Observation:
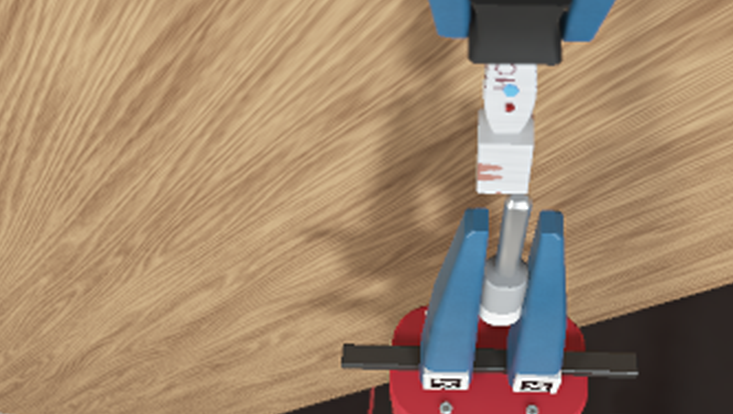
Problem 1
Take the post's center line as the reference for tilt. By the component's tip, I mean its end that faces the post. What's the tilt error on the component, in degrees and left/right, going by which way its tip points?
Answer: 1.7° right
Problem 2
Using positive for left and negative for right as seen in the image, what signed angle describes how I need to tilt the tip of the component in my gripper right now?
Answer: 1.7°
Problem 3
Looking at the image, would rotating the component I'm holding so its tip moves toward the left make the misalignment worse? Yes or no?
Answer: No
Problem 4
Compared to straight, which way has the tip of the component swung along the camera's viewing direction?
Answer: Toward the camera
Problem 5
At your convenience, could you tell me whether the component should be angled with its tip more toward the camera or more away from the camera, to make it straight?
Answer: Away
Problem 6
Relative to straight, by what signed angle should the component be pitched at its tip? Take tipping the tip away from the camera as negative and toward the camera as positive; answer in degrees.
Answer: -2.5°
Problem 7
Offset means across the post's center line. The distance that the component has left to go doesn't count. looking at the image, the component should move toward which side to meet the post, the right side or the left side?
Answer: the right side
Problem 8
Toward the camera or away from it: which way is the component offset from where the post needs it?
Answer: Away
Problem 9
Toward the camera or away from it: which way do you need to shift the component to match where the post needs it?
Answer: Toward
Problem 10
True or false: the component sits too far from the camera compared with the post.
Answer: True
